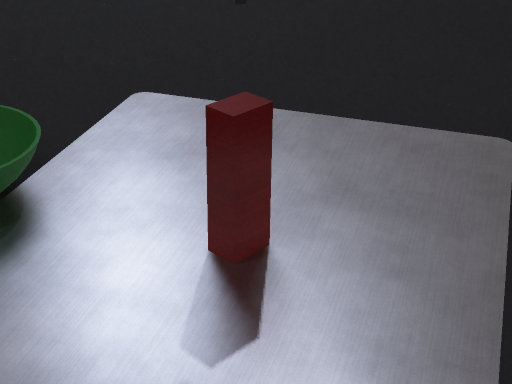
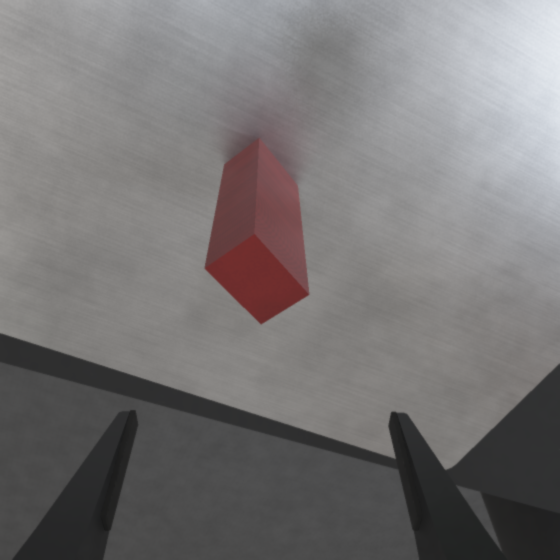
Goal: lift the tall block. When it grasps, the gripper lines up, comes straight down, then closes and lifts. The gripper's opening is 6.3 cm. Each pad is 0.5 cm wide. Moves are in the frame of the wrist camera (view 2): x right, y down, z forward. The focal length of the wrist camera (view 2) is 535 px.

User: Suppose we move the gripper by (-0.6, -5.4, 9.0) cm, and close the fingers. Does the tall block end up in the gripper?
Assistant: Yes.

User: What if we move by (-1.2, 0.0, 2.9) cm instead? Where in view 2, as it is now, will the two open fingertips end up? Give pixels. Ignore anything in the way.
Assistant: (123, 392) and (331, 393)

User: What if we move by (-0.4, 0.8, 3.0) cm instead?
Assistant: (150, 419) and (356, 420)

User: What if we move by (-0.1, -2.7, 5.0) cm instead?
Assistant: (173, 300) and (356, 302)

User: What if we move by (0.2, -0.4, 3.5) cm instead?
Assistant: (173, 375) and (373, 376)

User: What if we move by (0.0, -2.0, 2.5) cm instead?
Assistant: (159, 328) and (372, 330)

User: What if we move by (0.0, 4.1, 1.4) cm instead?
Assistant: (150, 554) and (379, 554)
